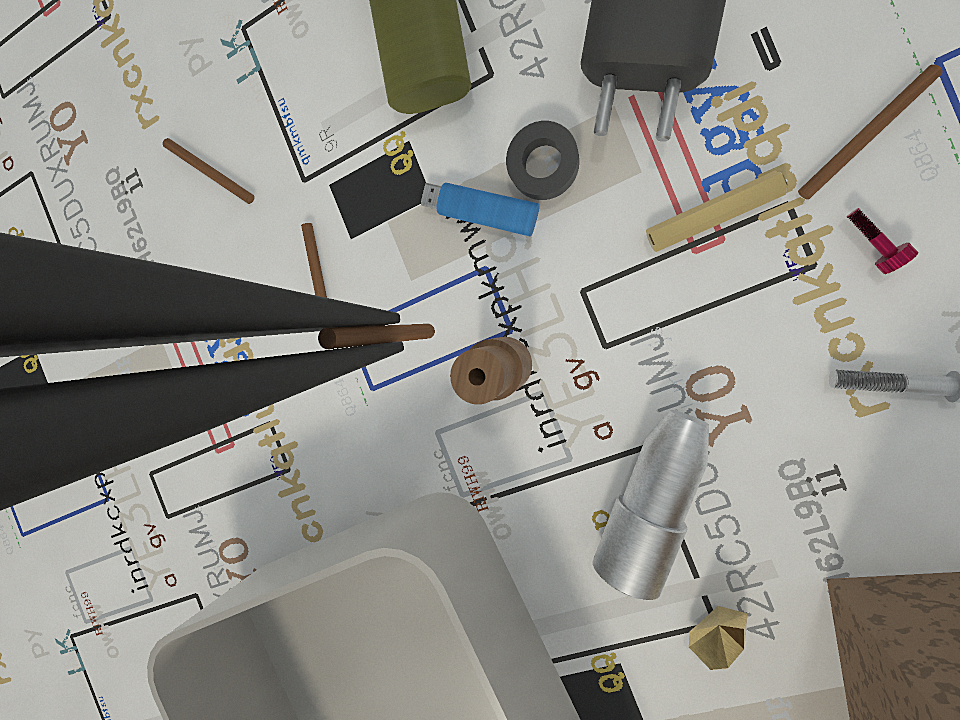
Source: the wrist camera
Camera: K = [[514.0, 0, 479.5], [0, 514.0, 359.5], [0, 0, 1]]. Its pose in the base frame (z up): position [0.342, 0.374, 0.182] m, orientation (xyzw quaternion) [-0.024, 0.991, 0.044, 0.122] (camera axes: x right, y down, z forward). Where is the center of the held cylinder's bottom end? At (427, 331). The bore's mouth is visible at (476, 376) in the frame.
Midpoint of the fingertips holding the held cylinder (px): (388, 333)
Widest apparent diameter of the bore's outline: 18 px
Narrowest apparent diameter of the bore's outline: 17 px
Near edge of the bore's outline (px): (485, 375)
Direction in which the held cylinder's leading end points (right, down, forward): [0.33, -0.08, 0.94]
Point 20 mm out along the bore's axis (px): (456, 385)
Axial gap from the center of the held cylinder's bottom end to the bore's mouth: 6.6 mm
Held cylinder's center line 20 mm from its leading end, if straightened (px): (399, 333)
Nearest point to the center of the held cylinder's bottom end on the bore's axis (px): (470, 379)
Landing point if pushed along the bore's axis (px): (435, 330)
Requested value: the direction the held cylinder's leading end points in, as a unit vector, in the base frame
[-0.09, -0.01, -1.00]
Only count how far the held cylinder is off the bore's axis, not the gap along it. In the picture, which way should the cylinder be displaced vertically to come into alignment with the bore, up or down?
Down
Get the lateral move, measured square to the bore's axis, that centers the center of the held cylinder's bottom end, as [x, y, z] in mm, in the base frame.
[-12.9, 12.8, 0.0]
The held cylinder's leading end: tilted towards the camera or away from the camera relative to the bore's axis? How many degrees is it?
5° towards
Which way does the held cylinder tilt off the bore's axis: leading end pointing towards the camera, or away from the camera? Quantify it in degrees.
5° towards
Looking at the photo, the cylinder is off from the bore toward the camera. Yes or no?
No
